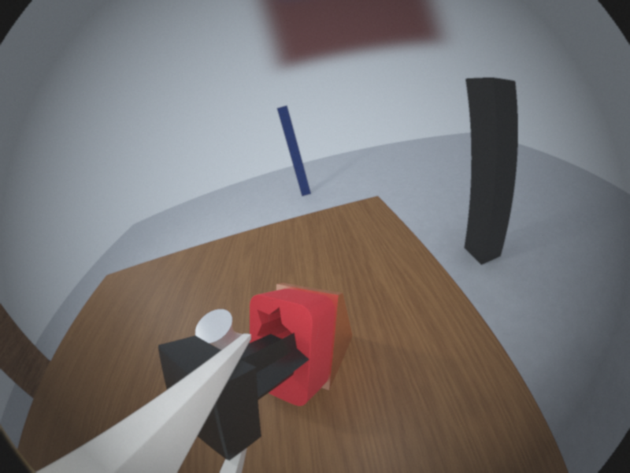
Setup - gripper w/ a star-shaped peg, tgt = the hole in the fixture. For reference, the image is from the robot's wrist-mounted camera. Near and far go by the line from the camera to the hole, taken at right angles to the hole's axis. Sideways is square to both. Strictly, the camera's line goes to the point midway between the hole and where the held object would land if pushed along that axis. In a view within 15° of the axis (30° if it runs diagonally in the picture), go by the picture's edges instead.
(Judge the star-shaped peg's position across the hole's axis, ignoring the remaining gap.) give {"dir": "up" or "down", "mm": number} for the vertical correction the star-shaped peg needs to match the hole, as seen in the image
{"dir": "up", "mm": 22.2}
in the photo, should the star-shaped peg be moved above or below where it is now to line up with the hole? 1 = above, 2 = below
1
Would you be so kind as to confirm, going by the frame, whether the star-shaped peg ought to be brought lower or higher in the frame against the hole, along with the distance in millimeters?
Higher, 22.2 mm
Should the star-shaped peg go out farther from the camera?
Yes
